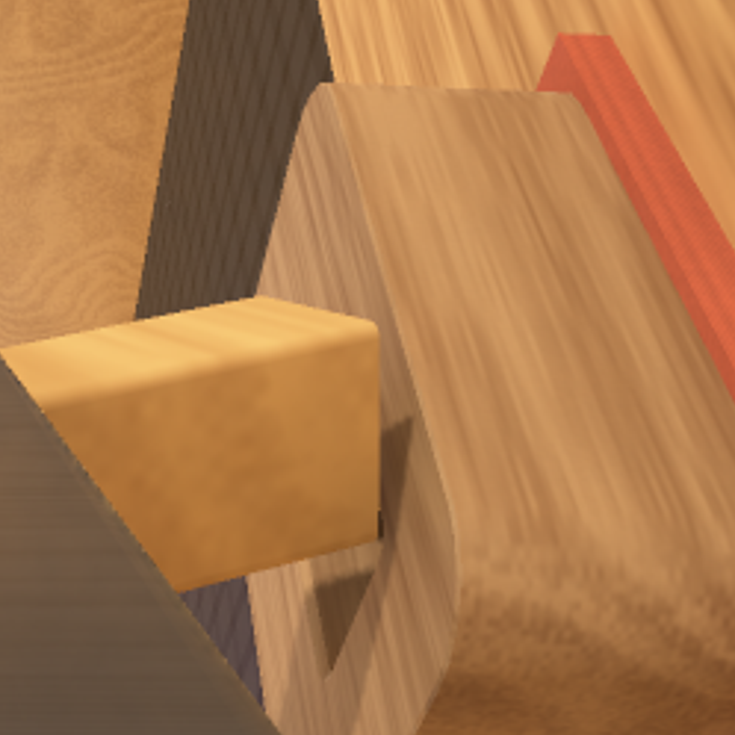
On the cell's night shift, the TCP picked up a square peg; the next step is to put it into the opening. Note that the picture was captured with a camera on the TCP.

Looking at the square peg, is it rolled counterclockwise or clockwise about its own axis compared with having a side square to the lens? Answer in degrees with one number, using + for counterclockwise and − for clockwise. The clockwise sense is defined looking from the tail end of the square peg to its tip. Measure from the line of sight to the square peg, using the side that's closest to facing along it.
-19
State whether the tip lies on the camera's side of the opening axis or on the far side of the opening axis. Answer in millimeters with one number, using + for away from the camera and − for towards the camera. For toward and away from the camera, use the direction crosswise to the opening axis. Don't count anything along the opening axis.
-15.4
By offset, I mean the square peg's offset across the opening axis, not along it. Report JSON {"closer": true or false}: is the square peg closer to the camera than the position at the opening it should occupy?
{"closer": true}
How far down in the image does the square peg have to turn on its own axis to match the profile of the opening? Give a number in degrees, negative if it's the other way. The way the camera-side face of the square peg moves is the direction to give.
29
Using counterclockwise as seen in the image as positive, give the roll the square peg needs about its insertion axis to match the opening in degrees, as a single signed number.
-29
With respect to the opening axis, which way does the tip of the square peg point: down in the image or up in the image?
up
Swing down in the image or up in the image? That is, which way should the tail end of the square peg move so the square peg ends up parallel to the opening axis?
up
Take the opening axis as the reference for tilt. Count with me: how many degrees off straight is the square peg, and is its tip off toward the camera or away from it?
17 degrees, away from the camera.
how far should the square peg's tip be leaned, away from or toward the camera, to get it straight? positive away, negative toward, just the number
-17°
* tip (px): [313, 415]
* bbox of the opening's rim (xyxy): [295, 378, 383, 682]
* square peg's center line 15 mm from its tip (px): [178, 446]
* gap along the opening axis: 7.4 mm
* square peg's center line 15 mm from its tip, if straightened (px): [162, 408]
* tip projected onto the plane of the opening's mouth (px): [388, 418]
